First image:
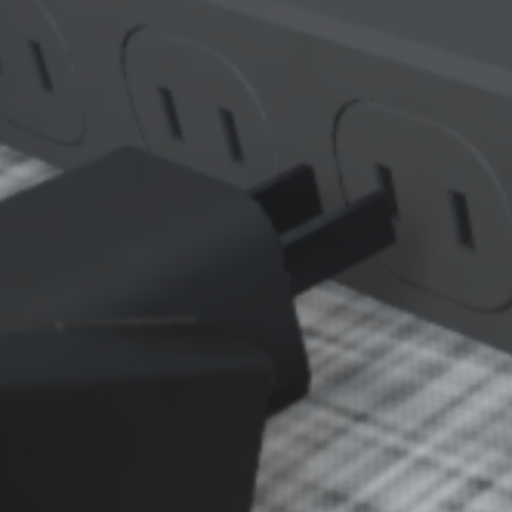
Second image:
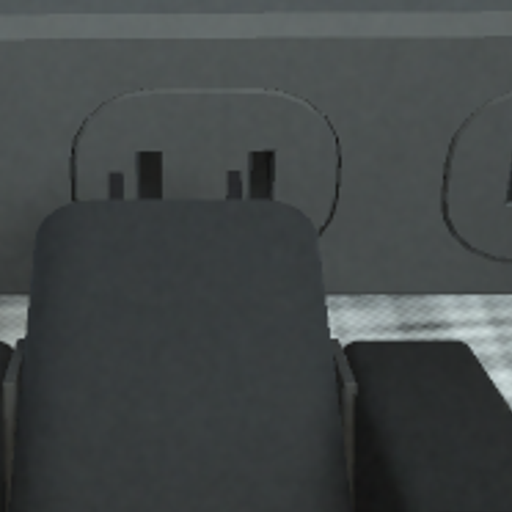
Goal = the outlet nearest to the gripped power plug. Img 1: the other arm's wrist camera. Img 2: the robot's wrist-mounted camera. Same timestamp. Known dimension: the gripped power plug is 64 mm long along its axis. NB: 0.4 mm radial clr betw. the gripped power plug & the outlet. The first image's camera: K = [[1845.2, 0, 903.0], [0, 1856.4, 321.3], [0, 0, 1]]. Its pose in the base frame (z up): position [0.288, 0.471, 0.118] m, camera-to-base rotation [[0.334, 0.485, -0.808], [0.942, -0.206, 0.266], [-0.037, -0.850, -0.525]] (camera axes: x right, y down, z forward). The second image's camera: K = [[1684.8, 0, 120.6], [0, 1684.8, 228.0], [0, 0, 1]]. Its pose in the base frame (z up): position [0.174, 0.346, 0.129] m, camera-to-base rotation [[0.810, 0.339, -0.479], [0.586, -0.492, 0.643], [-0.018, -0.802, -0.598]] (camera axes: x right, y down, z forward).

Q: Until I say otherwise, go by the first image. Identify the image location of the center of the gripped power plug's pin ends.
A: (352, 200)
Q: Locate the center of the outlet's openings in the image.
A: (424, 208)
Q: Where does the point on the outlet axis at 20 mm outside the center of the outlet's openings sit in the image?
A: (285, 282)
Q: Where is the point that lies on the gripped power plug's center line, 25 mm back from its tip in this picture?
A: (165, 297)
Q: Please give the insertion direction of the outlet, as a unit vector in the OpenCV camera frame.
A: [0.58, -0.45, 0.68]
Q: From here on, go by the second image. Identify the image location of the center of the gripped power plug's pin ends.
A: (174, 192)
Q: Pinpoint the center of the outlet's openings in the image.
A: (205, 179)
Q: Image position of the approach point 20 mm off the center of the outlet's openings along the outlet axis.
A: (209, 290)
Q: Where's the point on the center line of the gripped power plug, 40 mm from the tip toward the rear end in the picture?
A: (178, 450)
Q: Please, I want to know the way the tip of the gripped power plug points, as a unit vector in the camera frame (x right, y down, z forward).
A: [0.02, -0.60, 0.80]
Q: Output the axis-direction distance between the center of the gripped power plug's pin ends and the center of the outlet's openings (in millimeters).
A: 7.0 mm
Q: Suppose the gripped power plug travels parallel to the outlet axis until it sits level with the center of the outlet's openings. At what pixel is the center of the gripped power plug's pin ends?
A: (174, 156)
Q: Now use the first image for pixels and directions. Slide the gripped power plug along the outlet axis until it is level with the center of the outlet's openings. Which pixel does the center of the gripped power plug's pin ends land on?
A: (399, 176)
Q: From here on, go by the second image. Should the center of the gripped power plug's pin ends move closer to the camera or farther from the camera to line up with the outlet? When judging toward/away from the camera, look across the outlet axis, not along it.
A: Farther
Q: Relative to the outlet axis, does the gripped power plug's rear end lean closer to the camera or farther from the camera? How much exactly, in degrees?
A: 0°
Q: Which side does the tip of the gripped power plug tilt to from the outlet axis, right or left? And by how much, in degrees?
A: 0°
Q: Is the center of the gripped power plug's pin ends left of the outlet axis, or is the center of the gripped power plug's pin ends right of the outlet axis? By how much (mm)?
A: Left, 3.4 mm
